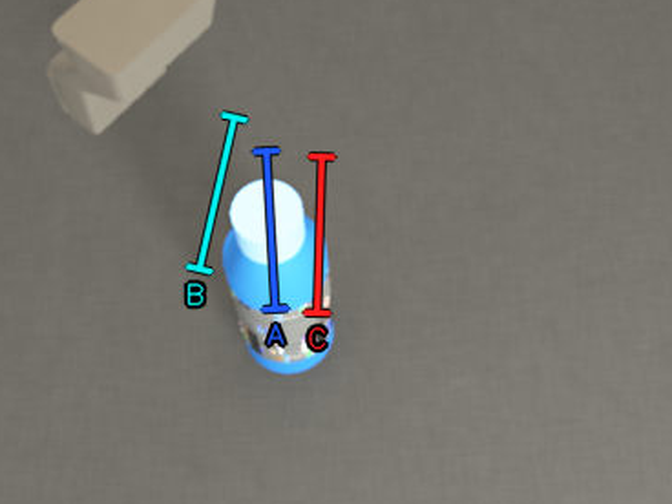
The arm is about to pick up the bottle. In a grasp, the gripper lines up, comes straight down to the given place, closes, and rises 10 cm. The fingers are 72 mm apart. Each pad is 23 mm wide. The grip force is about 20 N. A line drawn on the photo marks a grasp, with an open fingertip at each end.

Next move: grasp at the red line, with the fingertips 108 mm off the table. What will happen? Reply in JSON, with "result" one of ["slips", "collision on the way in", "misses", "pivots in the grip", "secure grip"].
{"result": "slips"}
